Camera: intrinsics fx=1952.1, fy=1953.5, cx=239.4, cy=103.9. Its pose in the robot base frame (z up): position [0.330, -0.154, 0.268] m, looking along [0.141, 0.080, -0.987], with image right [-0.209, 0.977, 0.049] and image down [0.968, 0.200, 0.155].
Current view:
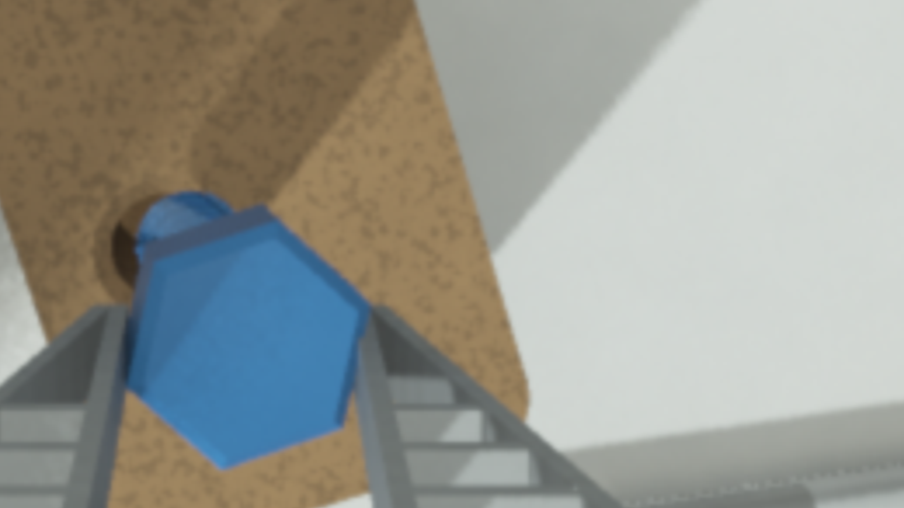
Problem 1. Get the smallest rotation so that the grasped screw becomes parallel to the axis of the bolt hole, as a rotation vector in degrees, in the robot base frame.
[4, 4, 0]
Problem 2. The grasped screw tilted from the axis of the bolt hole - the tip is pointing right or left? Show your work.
Tip at [189, 242]
50 mm back along its center line: [248, 344]
If it were straight, that would be at [203, 377]
The difference has a component of 45.3 px right
At about 11.95 px/mm, that's 45.3 / 11.95 = 3.8 mm
Its tail end leans asin(3.8 / 50) = 4° that way, so its tip points left
=> left
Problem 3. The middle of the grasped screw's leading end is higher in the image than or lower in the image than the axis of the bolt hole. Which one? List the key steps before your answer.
Tip at [189, 242], bolt hole at [166, 251]
Gap along the axis ≈ 6.7 mm
Pushed straight in, it lands at [188, 229]
Its miss has a component of 21.5 px up in the image
Scale that way ≈ 8.71 px/mm
Offset = 21.5 / 8.71 = 2.5 mm
=> higher
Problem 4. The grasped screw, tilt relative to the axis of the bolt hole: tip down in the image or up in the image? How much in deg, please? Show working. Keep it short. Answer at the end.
Tip at [189, 242]
50 mm back along its center line: [248, 344]
If it were straight, that would be at [203, 377]
The difference has a component of 31.3 px up in the image
At about 11.58 px/mm, that's 31.3 / 11.58 = 2.7 mm
Its tail end leans asin(2.7 / 50) = 3° that way, so its tip points down in the image
=> 3° down
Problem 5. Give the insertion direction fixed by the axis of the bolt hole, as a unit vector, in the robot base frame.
[0.00, 0.00, -1.00]
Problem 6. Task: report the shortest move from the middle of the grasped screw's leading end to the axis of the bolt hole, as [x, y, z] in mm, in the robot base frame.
[2.9, -1.8, 0.0]
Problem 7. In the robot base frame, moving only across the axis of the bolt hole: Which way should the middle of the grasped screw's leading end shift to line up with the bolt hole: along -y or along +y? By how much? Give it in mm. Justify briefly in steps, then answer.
Move right ≈ -2.4 mm, along [-0.21, 0.98, 0.00]
Move down in the image ≈ 2.5 mm, along [0.98, 0.21, 0.00]
y: -2.4 × 0.98 + 2.5 × 0.21 = -1.8 mm
=> 1.8 mm -y
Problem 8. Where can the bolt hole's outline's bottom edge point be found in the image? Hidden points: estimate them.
[167, 305]
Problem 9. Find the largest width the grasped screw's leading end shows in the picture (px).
106
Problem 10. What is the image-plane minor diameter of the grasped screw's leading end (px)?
103
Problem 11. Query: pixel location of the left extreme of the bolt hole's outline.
[110, 251]
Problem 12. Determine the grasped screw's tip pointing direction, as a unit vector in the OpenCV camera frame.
[-0.12, -0.10, 0.99]
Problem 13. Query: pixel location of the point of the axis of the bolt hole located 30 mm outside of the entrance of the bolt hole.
[170, 321]
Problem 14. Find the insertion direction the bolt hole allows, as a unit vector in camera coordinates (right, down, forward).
[-0.05, -0.15, 0.99]
